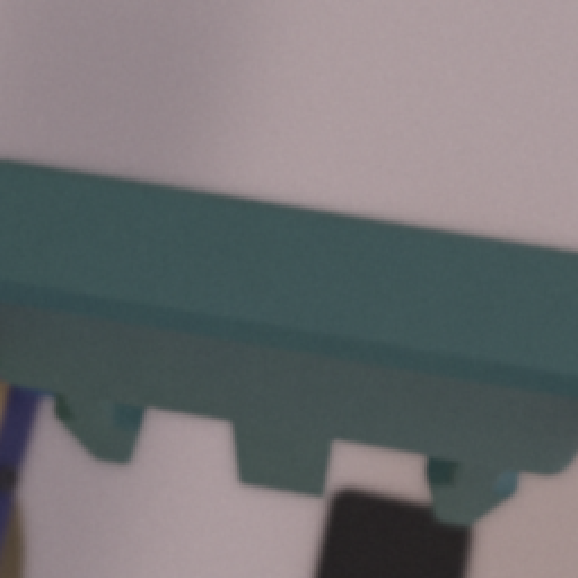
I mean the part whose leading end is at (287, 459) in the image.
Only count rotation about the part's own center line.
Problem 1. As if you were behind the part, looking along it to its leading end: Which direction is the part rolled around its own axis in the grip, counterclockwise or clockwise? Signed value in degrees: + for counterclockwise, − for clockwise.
-10
